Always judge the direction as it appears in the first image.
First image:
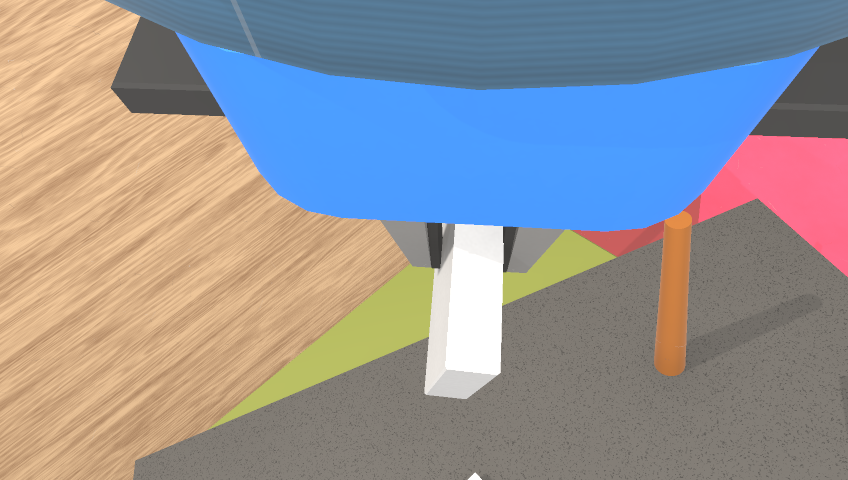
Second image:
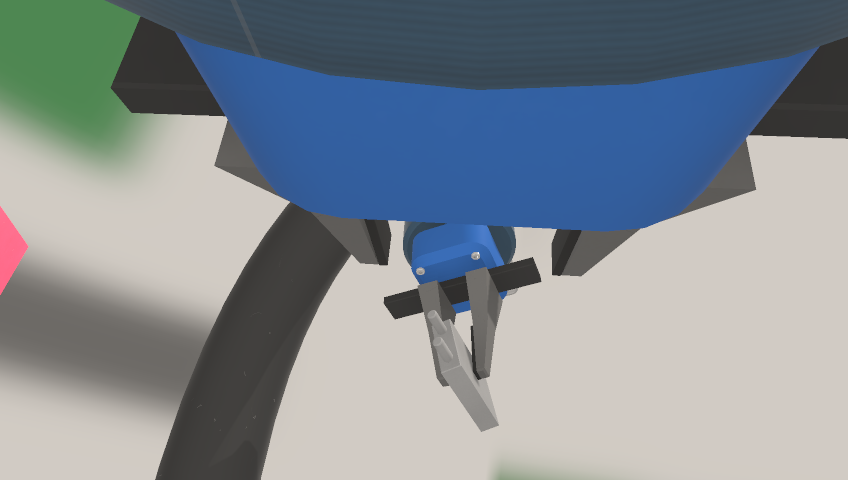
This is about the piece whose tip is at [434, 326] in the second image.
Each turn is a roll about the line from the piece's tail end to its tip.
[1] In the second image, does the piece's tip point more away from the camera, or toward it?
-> toward
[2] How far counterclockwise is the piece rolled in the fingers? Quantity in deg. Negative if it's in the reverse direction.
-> -10
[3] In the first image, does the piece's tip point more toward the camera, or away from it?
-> away
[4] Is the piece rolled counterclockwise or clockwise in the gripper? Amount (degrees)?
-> clockwise, 10°
